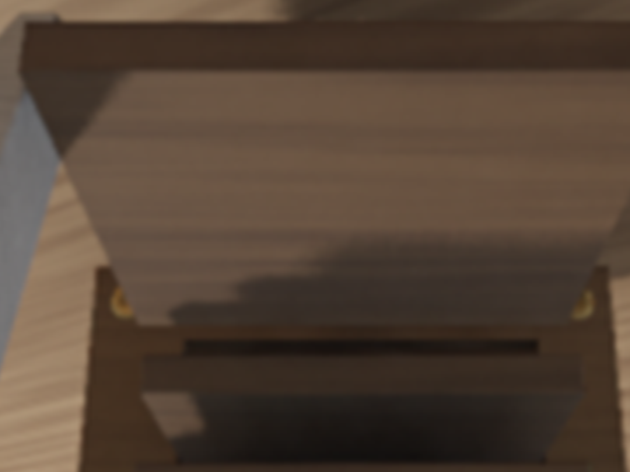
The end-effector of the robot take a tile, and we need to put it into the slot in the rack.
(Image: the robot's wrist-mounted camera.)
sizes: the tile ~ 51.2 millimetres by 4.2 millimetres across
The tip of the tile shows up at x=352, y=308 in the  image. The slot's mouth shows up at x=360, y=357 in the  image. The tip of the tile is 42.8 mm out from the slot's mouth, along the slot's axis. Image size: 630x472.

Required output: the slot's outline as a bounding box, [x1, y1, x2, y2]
[181, 339, 540, 376]
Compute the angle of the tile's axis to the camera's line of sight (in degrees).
14
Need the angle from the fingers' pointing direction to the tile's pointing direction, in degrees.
56
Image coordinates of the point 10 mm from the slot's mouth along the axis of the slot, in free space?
x=361, y=342
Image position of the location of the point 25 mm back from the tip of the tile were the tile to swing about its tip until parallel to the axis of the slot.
x=352, y=249
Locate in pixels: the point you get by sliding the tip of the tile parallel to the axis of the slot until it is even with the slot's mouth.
x=352, y=382
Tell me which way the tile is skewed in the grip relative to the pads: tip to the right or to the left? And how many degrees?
0 degrees
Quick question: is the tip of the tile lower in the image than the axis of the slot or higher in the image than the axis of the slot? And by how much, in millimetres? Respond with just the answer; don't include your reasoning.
3.4 mm lower
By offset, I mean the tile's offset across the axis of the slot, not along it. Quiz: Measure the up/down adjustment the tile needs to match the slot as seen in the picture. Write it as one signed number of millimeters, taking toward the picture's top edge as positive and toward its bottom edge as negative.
+3.4 mm
